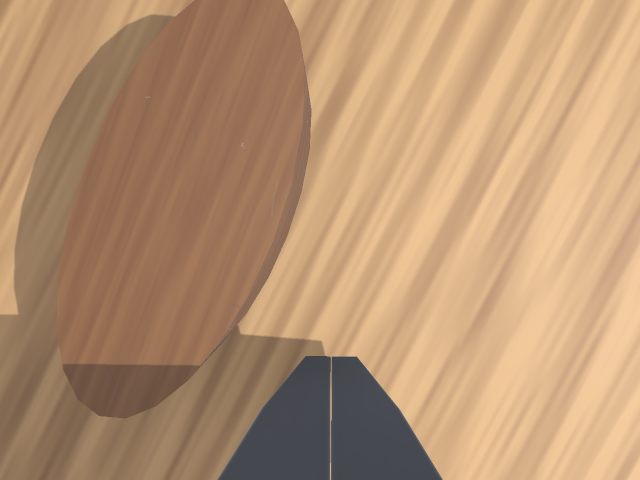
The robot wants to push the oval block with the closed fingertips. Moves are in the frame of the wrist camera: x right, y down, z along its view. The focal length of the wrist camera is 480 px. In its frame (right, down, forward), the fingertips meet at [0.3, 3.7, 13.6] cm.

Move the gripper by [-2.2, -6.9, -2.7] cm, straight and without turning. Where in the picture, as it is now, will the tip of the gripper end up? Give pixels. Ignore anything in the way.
[235, 99]

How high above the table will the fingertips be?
3.4 cm

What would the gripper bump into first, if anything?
The oval block
